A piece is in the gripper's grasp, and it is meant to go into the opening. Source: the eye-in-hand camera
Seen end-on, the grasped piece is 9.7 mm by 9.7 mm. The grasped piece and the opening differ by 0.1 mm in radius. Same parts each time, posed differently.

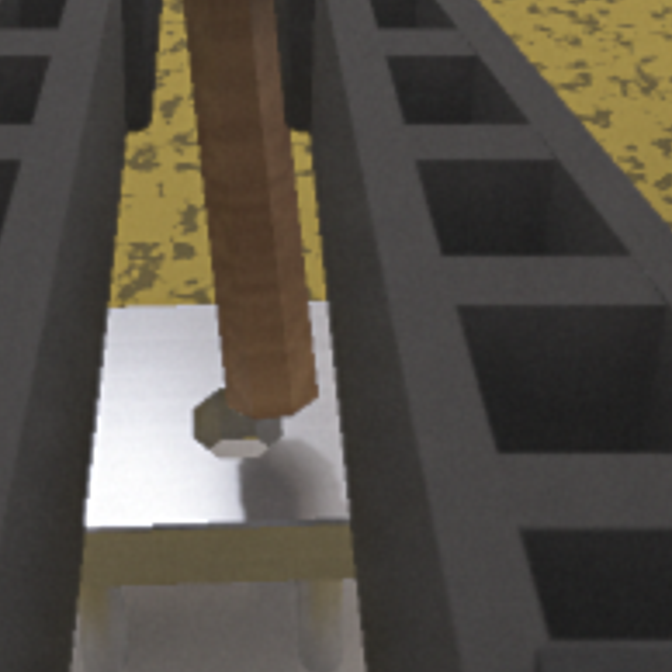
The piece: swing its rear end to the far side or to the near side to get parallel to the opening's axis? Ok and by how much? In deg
11° to the near side
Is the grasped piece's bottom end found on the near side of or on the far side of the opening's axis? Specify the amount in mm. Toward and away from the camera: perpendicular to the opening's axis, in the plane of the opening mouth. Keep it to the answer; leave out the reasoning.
3 mm to the near side

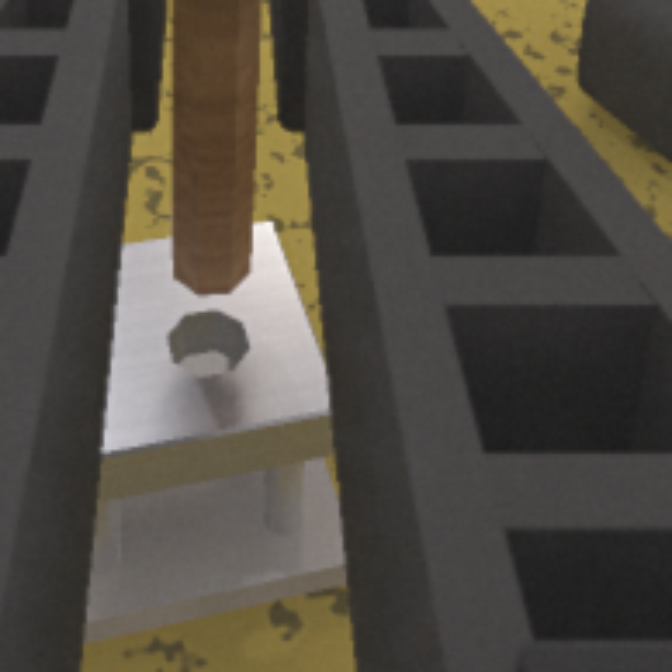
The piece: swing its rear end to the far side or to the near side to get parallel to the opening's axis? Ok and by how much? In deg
6° to the far side
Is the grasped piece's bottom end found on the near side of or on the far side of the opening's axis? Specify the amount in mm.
4 mm to the far side

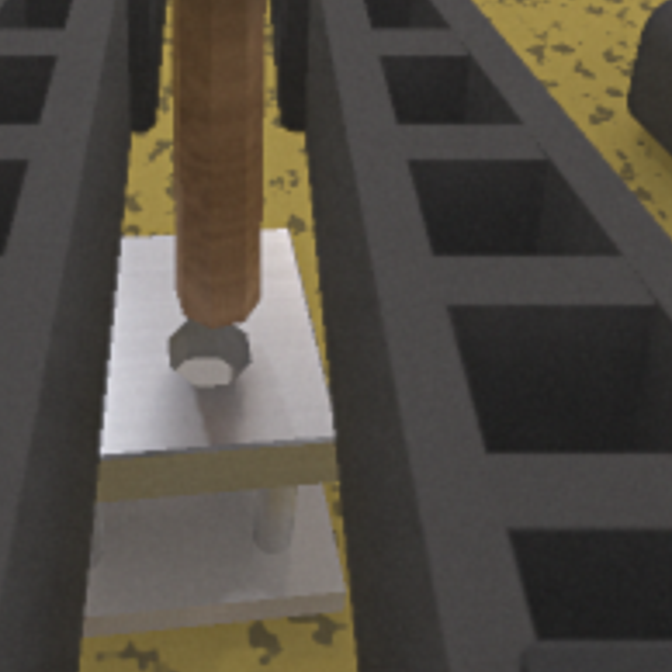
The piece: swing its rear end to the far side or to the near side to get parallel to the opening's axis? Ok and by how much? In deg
1° to the near side
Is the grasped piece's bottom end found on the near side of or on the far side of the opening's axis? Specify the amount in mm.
2 mm to the far side

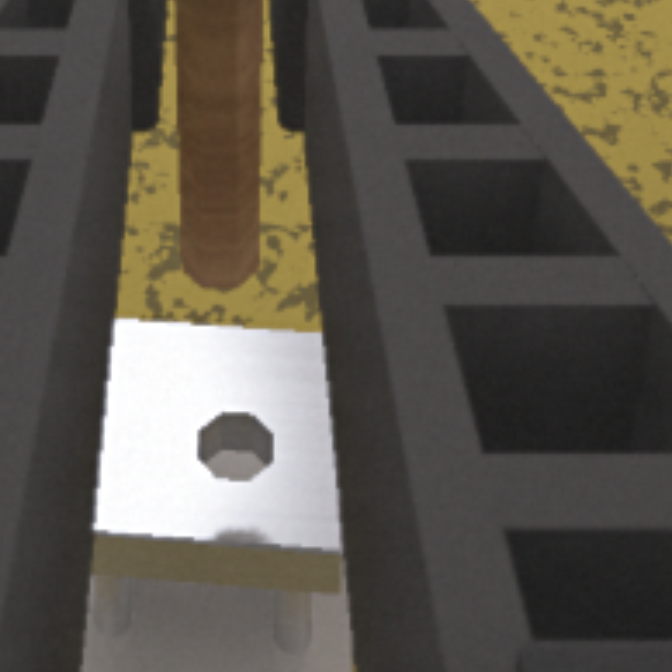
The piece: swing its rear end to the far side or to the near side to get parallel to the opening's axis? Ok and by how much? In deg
7° to the far side
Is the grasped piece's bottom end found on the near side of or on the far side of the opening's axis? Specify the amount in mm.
6 mm to the far side

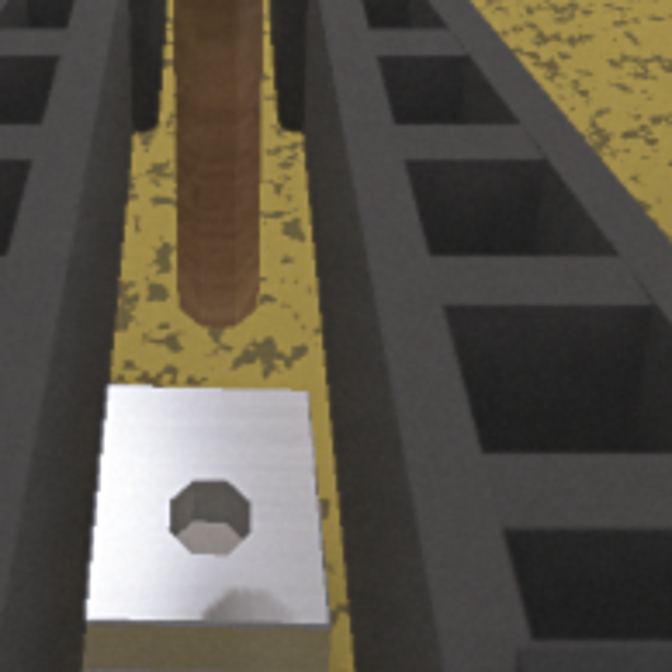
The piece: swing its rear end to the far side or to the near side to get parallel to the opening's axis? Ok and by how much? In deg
3° to the far side
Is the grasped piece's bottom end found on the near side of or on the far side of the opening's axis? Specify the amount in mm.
8 mm to the far side
